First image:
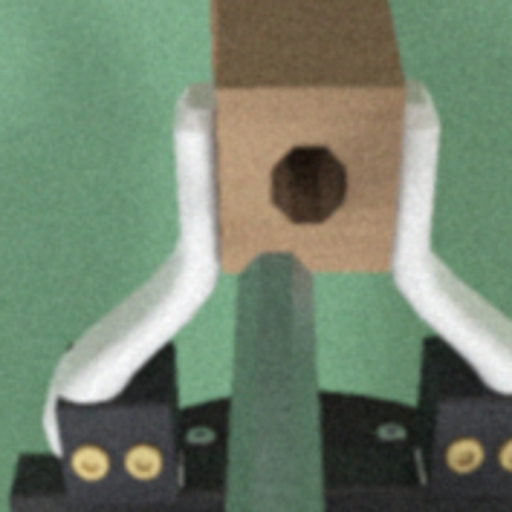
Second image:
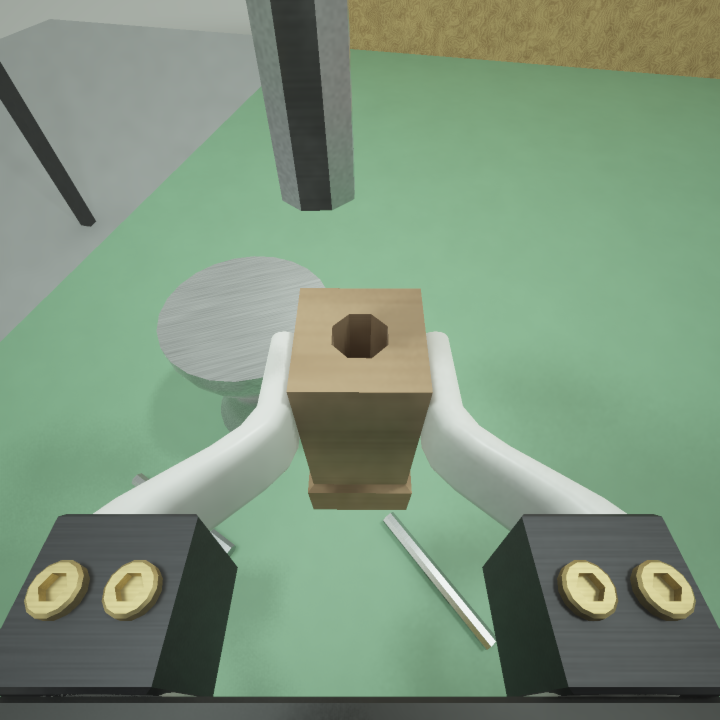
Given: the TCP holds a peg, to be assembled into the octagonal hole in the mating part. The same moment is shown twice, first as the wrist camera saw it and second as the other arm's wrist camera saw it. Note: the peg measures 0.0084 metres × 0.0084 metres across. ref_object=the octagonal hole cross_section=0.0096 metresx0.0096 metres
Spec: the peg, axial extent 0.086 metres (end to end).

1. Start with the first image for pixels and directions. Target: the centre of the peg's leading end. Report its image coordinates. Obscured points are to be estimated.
(275, 290)

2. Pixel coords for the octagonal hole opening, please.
(308, 185)

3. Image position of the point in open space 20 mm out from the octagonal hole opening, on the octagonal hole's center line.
(315, 270)

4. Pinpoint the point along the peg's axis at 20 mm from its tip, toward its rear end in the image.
(275, 380)

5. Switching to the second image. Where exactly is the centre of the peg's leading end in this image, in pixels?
(319, 192)

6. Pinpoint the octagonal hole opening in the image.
(360, 335)

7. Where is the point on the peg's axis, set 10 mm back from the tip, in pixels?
(309, 95)

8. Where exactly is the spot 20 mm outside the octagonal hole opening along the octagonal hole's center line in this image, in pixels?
(359, 237)

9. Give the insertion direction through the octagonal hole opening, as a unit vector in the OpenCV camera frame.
[0.00, 0.58, 0.81]

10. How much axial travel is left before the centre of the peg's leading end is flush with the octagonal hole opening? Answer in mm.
25.8 mm

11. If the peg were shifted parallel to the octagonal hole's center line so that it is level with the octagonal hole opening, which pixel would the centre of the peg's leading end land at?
(332, 331)

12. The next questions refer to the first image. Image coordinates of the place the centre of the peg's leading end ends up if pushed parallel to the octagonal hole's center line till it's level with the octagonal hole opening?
(270, 178)

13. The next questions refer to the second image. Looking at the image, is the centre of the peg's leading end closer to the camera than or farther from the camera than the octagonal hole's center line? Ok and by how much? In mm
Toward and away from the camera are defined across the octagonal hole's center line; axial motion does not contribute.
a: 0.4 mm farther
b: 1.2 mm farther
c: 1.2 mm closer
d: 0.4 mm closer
b

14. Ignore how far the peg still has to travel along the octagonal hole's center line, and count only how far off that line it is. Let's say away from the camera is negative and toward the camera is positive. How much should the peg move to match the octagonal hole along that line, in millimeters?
+1.2 mm

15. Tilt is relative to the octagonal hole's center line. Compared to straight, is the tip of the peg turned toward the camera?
Yes

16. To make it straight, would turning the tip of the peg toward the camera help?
No

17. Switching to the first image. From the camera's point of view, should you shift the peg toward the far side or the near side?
The far side

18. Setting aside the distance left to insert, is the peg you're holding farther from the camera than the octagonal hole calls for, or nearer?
Nearer
